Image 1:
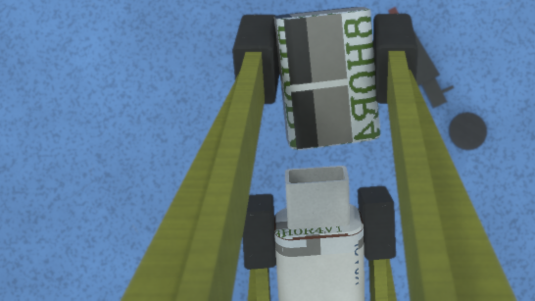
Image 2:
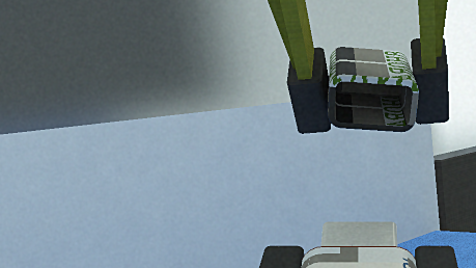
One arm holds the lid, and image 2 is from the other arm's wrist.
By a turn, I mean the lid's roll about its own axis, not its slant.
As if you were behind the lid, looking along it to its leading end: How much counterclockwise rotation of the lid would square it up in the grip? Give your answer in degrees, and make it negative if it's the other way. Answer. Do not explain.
-10.2
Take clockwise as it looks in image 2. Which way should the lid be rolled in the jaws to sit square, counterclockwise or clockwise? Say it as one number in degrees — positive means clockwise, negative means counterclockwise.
-10.2
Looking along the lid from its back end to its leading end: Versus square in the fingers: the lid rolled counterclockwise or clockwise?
counterclockwise
